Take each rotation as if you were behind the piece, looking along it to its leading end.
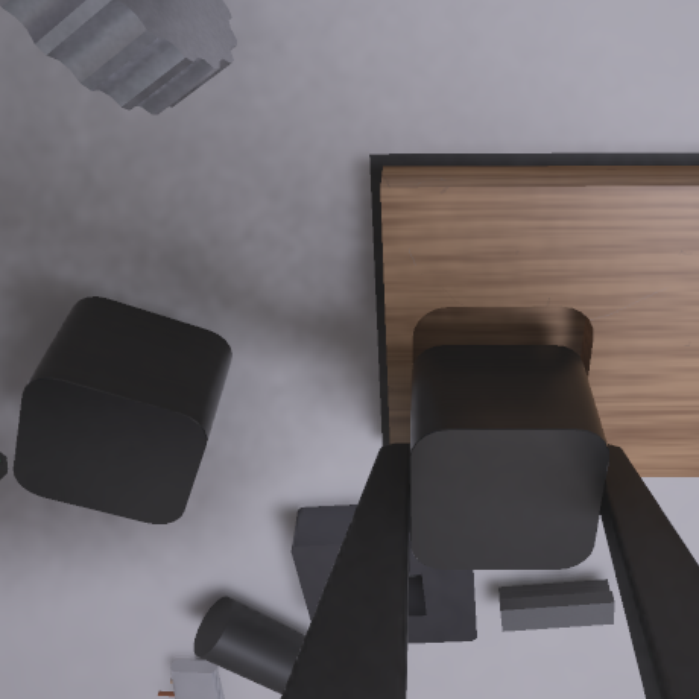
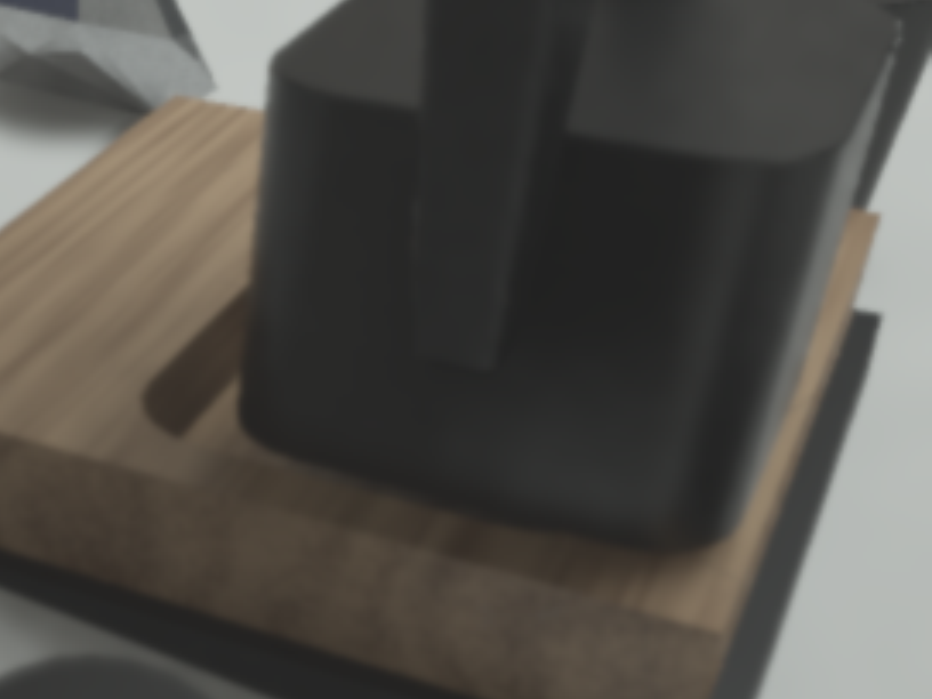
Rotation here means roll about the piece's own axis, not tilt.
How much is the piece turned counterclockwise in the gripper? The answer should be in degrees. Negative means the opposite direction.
0
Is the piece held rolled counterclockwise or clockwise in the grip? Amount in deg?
0 deg
